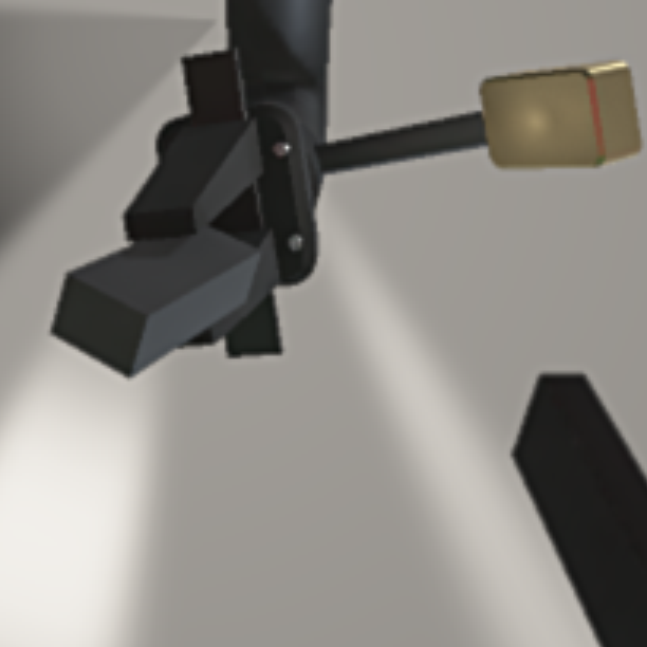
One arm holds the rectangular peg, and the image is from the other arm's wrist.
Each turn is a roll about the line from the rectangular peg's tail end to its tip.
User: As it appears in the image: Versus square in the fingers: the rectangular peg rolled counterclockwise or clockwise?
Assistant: clockwise
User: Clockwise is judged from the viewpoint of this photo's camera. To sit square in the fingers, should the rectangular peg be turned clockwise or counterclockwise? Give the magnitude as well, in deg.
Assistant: 27.2 degrees counterclockwise
